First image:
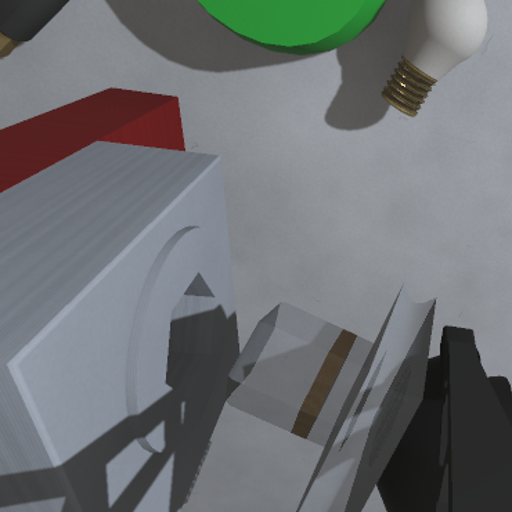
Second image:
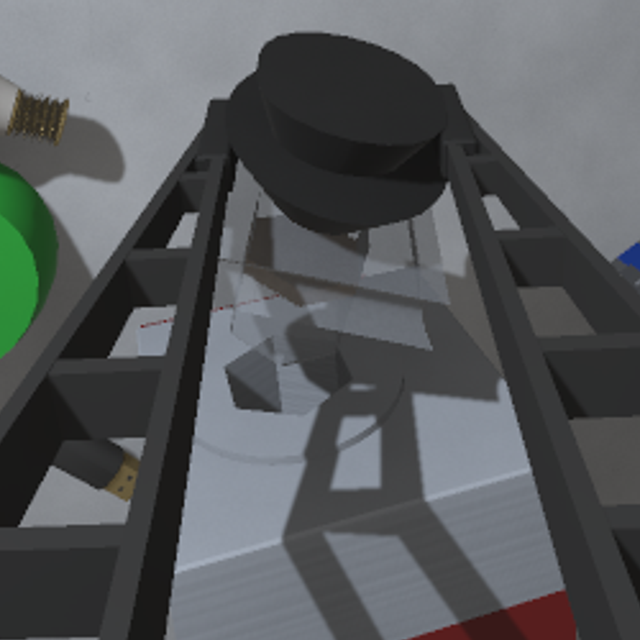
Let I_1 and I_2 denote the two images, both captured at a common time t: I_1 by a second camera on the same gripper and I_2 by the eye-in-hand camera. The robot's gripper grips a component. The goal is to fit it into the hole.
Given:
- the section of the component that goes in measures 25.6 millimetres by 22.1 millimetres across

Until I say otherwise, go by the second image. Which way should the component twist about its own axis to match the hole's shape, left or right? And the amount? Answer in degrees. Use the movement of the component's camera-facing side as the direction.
right, 15°
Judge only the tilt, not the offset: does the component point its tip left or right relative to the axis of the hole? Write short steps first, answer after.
Tip at (283, 323)
50 mm back along its center line: (340, 120)
If it were straight, that would be at (255, 98)
The difference has a component of 79.5 px right
At about 5.24 px/mm, that's 79.5 / 5.24 = 15.2 mm
Its rear end leans asin(15.2 / 50) = 18° that way, so its tip points left
Answer: left
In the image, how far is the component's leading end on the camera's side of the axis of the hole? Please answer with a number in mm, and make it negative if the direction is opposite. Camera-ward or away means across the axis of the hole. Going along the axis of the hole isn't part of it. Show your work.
The second image: tip at (283, 323), hole at (287, 372)
The first image: tip at (253, 349), hole at (193, 335)
Let g be the gap along the axis, d the offset away from the second image's camera, and s the offset to the right in the second image
s ≈ 0.6 mm
In the second image it looks 9.6 mm out along the axis: 0.81 g + 0.58 d = 9.6
In the first image it looks 2.4 mm across the axis (down is positive): -0.55 d + 0.83 s = 2.4
Solving: g = 14.3 mm, d = -3.5 mm
Answer: +3.5
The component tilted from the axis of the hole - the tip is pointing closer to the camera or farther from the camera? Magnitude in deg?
farther, 11°
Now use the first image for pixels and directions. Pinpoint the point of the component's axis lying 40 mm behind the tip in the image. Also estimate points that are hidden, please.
(410, 420)
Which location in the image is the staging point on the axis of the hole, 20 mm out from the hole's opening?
(282, 341)
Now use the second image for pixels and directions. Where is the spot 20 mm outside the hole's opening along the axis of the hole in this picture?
(276, 291)
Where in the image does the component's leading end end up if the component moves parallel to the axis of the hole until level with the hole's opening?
(291, 382)
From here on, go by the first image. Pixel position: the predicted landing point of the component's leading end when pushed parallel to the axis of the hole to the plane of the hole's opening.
(187, 345)
